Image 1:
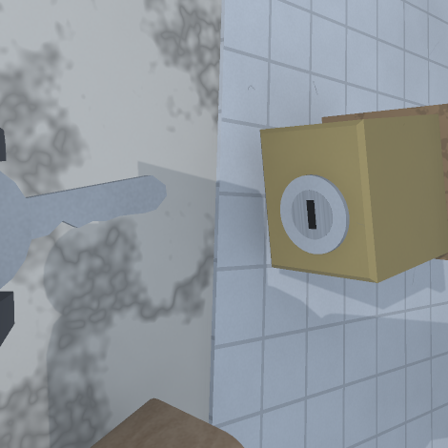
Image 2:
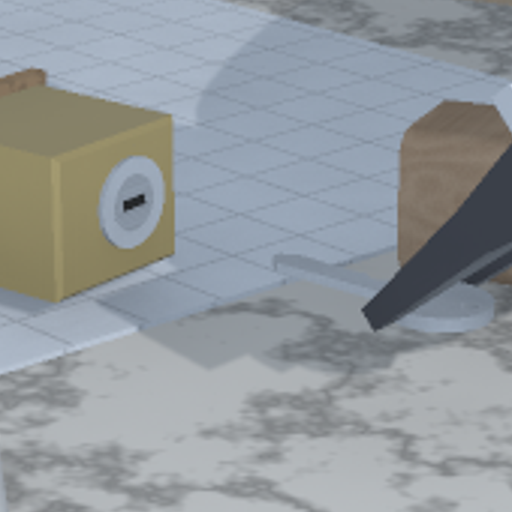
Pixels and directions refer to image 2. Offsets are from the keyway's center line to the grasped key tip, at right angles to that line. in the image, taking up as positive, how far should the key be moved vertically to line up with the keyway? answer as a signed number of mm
+4.3 mm
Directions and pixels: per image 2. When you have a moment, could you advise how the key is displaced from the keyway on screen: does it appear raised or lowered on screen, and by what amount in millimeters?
Lowered, 4.3 mm
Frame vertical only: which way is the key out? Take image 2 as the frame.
Toward the bottom
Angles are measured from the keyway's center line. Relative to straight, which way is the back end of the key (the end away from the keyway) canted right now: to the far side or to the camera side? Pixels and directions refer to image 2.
Far side
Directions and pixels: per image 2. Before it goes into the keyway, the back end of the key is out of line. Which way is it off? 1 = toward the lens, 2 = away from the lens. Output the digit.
2
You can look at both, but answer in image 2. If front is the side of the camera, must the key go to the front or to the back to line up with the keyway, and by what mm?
To the back, 11.8 mm.
